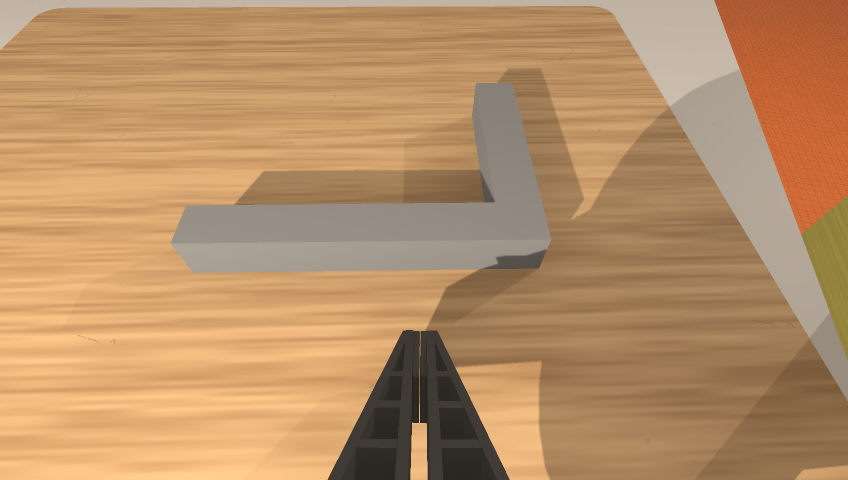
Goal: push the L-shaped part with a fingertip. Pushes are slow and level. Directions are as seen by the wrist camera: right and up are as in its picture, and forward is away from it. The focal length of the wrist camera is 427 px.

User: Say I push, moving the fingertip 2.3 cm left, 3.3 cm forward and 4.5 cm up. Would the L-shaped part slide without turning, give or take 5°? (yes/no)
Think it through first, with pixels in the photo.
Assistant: The push goes from (419, 351) to (367, 225).
In the photo, it goes mostly up.
The center of mass is at (421, 202).
The push's line passes left of the center of mass.
Pushing up, left of the center of mass, turns it clockwise.
Answer: no
